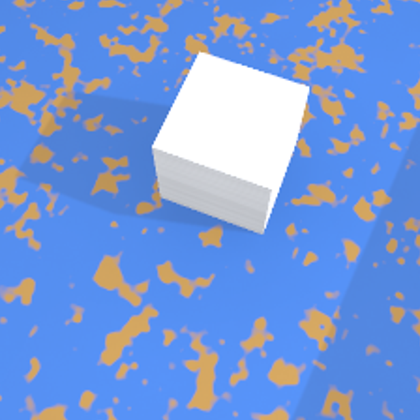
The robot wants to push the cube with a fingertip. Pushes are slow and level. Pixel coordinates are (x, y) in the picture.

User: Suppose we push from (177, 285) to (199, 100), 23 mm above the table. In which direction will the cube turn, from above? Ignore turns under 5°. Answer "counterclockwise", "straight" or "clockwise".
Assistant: clockwise
